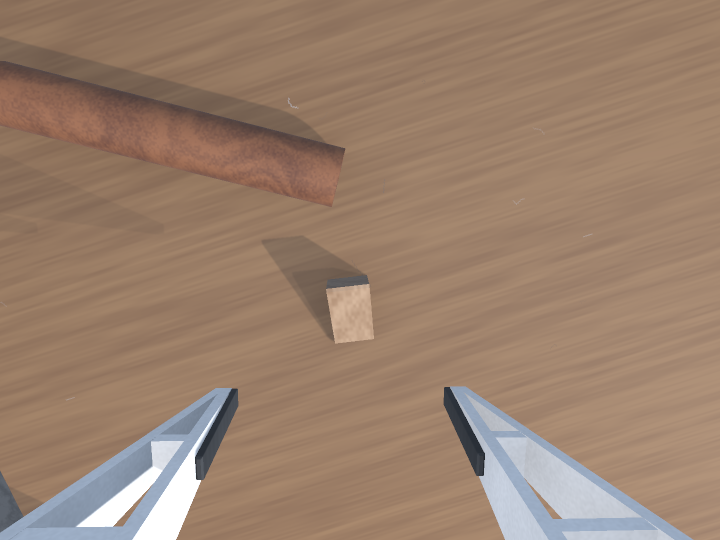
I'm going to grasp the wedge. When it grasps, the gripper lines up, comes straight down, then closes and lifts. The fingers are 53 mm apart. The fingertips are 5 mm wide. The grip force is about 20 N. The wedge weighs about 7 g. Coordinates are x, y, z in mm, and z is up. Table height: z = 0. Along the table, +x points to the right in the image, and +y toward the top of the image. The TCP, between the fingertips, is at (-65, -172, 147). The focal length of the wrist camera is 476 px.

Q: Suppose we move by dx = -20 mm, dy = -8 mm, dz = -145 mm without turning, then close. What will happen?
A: A finger hits the wedge on the way in.

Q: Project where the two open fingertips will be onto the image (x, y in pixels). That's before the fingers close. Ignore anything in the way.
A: (259, 297) and (354, 297)

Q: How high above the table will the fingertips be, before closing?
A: 3 mm

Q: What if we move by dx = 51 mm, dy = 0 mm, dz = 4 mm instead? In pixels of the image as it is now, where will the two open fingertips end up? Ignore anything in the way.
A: (440, 399) and (644, 398)

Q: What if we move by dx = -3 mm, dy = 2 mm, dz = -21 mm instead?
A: (244, 360) and (420, 359)
